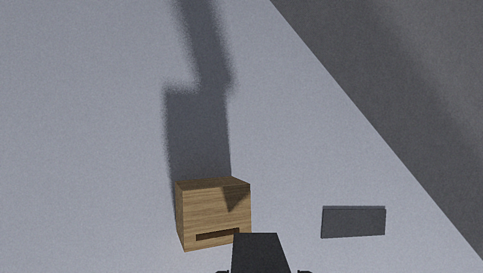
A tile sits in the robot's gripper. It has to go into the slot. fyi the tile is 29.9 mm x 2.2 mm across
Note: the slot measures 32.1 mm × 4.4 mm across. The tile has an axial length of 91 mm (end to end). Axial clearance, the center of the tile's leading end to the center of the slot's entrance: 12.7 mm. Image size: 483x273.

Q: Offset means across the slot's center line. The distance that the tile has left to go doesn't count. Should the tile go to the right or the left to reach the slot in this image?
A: The left
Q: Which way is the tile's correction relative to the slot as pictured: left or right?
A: Left
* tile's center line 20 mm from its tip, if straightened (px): (268, 245)
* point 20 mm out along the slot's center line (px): (227, 244)
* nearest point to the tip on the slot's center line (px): (223, 240)
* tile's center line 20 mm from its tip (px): (256, 246)
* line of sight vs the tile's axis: 21°
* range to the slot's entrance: 19.4 cm
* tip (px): (255, 233)
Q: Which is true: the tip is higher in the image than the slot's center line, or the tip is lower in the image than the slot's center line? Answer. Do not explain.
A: higher
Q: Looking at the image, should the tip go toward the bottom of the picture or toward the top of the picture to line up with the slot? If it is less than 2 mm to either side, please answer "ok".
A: ok
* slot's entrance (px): (218, 233)
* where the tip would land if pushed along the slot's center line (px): (248, 227)
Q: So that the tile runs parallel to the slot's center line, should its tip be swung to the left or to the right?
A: left
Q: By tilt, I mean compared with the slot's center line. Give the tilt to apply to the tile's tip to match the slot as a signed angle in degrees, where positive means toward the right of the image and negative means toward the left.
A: -21°
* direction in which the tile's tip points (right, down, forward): [0.00, 0.00, 1.00]
